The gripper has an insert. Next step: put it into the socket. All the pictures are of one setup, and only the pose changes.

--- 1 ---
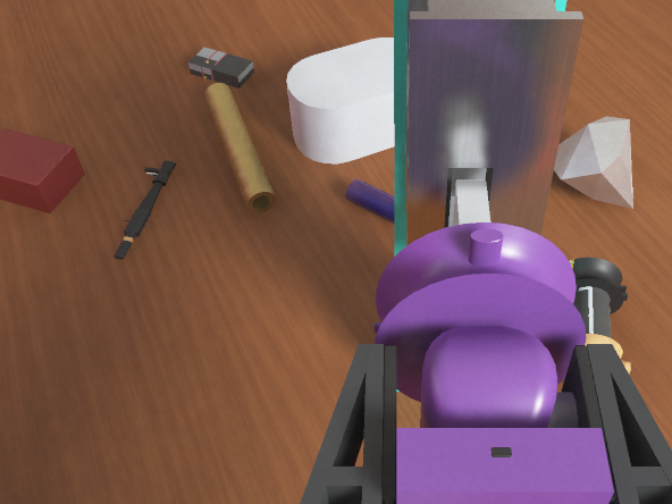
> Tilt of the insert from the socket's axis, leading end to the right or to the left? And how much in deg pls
0 degrees
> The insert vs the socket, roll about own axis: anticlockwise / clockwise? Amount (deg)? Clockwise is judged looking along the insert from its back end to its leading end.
0 degrees
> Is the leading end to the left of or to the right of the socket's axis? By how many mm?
0.0 mm
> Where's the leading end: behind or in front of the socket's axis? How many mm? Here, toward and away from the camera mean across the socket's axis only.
0.0 mm

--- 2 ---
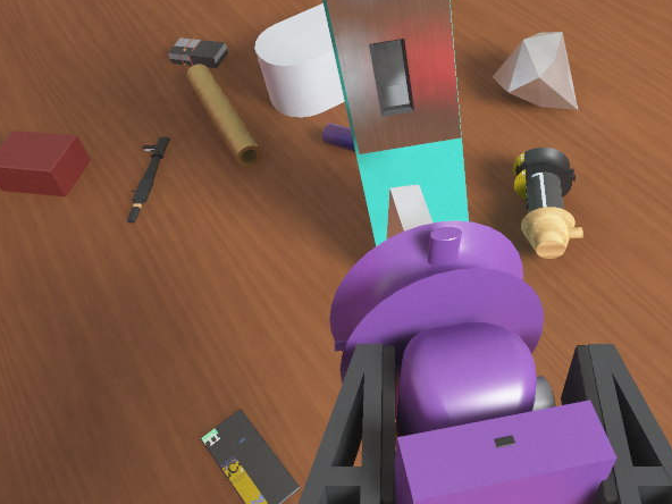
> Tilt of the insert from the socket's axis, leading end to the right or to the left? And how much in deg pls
Left, 7 degrees
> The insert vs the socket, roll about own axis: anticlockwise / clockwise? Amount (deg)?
Clockwise, 10 degrees
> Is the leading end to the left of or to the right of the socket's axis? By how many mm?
Left, 3.3 mm
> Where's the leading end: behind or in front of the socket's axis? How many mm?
In front, 3.7 mm

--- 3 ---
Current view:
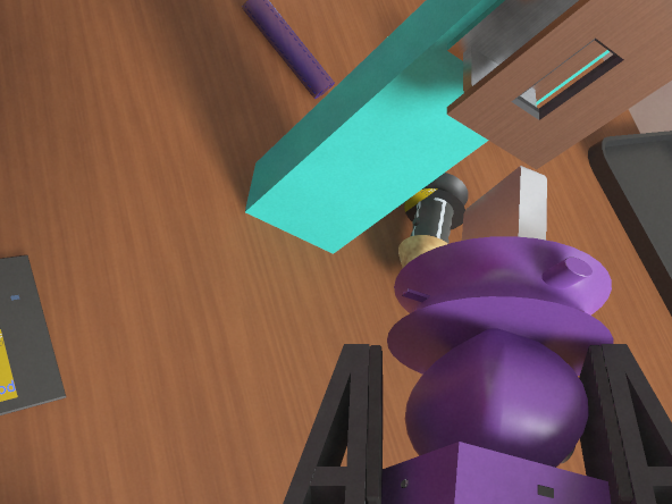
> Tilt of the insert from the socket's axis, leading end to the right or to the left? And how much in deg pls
Right, 5 degrees
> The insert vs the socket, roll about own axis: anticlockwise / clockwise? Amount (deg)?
Anticlockwise, 11 degrees
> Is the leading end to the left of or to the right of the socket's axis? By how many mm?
Left, 15.1 mm
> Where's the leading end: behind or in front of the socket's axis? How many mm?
Behind, 4.4 mm

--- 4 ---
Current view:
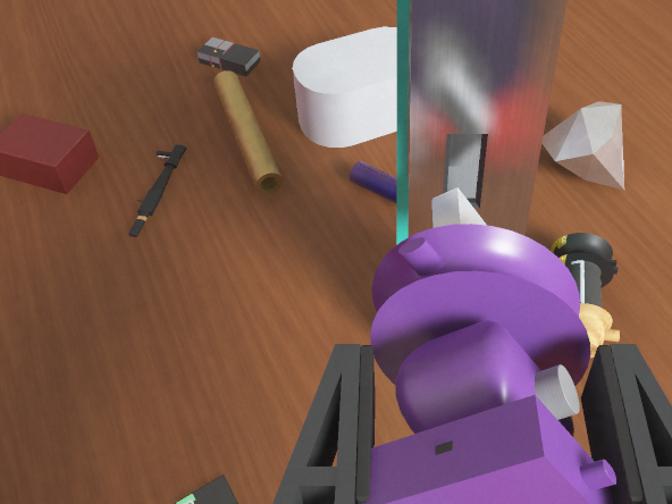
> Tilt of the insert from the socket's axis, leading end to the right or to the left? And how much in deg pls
0 degrees
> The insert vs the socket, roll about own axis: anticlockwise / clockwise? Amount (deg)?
Anticlockwise, 32 degrees
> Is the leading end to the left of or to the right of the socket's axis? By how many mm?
Right, 0.2 mm
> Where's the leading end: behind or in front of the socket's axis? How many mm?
In front, 2.4 mm

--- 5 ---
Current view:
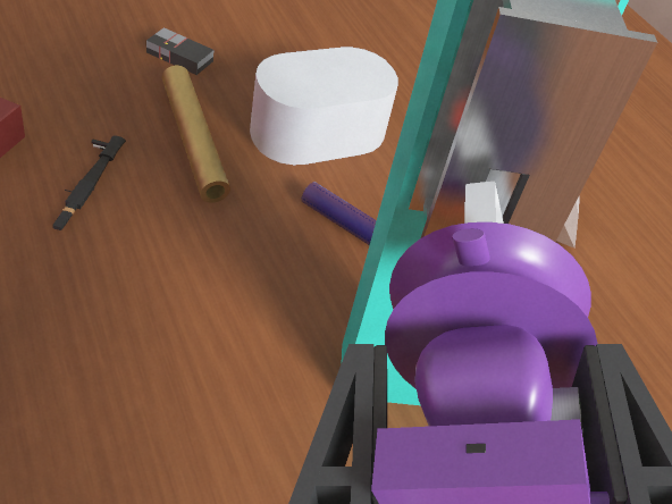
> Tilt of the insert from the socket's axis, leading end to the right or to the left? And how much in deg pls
Right, 5 degrees
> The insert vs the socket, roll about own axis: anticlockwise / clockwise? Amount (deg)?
Anticlockwise, 25 degrees
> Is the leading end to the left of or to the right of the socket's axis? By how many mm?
Left, 1.0 mm
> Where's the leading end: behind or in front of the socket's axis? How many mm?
In front, 2.5 mm

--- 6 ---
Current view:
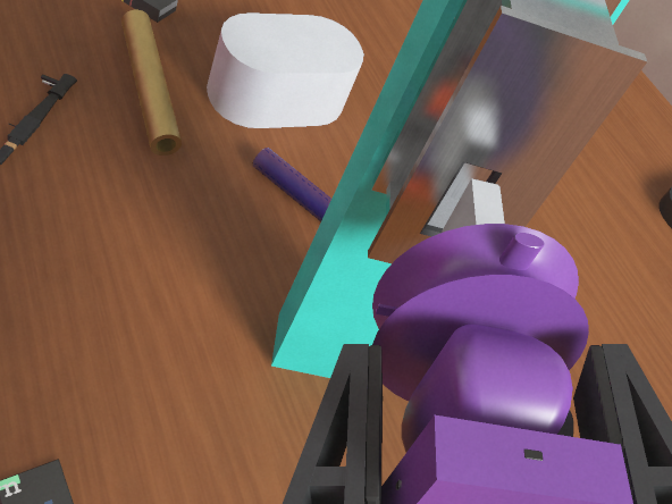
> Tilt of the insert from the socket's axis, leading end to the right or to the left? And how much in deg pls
Left, 1 degree
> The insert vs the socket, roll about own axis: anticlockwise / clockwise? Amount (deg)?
Anticlockwise, 2 degrees
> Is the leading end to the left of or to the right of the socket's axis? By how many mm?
Right, 1.4 mm
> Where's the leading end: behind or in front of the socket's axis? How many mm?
In front, 2.9 mm

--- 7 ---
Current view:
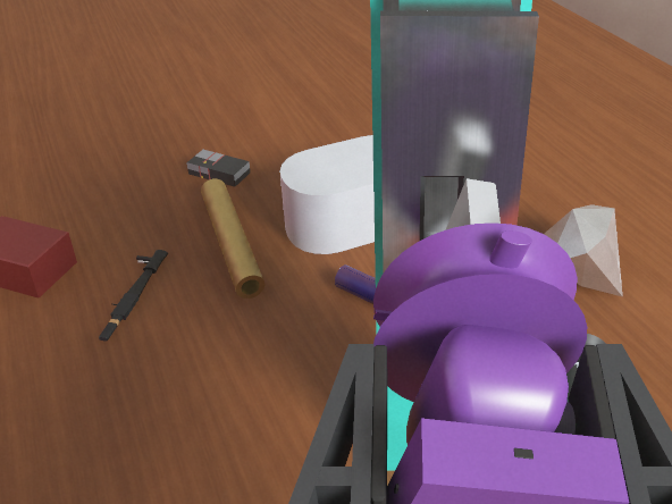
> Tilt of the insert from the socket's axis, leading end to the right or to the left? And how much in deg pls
Right, 1 degree
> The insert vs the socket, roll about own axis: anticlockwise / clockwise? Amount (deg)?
Clockwise, 13 degrees
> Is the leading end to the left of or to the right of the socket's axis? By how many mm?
Right, 5.7 mm
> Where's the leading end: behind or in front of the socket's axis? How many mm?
In front, 4.6 mm

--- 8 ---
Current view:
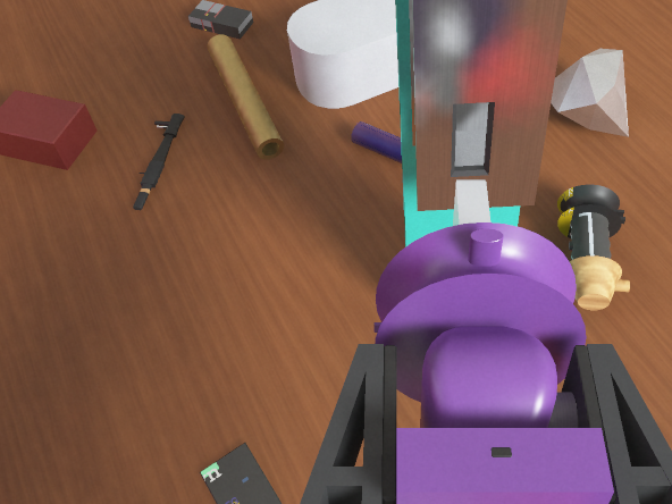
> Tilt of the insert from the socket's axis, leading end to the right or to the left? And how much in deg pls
Right, 2 degrees
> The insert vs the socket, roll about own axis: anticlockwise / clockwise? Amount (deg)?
Clockwise, 2 degrees
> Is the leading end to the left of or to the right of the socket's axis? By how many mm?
Left, 3.0 mm
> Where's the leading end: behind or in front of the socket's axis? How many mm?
Behind, 0.1 mm
